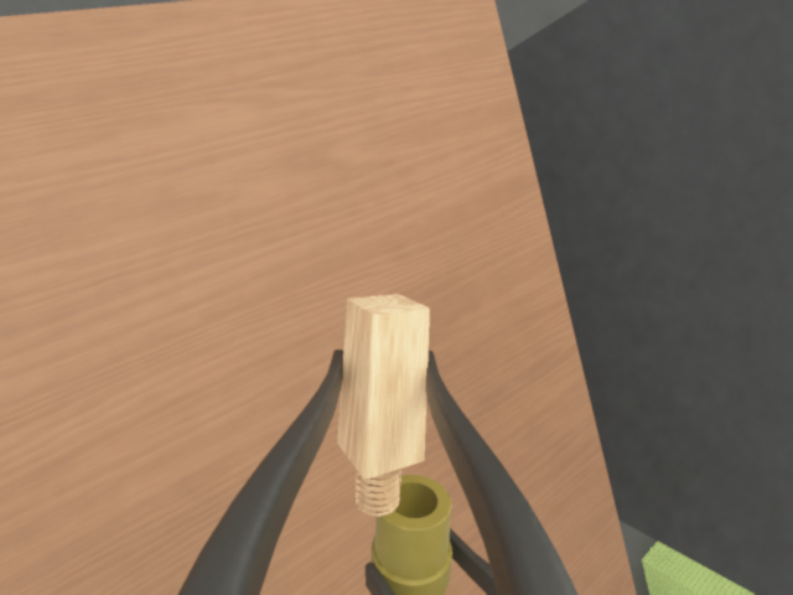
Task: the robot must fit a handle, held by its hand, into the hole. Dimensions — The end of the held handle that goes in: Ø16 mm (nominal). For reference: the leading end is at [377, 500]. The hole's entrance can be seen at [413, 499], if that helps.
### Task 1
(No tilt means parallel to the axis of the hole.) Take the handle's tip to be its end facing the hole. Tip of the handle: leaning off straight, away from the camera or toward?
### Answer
Toward
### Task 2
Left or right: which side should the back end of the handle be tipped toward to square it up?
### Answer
Left
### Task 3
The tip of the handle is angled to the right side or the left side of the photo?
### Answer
It is angled to the left side.
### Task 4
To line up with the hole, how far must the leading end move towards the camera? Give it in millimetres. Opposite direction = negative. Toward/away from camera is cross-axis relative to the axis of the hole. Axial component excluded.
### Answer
-2
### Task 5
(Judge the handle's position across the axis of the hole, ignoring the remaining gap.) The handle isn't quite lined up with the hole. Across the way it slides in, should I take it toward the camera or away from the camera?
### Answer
away
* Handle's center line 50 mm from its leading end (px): [384, 368]
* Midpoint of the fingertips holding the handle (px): [383, 359]
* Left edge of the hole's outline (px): [389, 498]
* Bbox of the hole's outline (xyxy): [389, 482, 437, 518]
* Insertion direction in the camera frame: [-0.02, 0.96, 0.28]
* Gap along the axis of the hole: 1 mm
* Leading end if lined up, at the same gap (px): [413, 498]
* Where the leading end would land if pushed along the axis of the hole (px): [377, 502]
